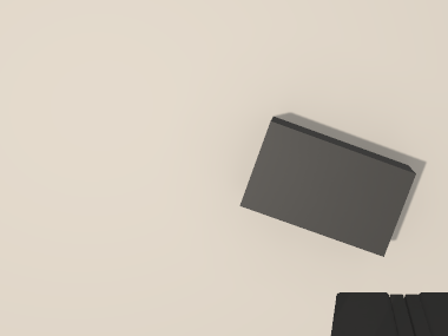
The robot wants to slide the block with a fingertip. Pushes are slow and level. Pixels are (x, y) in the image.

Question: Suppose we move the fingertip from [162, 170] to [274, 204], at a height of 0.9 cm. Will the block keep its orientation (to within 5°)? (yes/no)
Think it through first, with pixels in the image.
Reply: In the image, it goes mostly right.
The center of mass is at [327, 184].
The push's line passes below the center of mass.
Pushing right, below the center of mass, turns it counterclockwise.
Answer: no
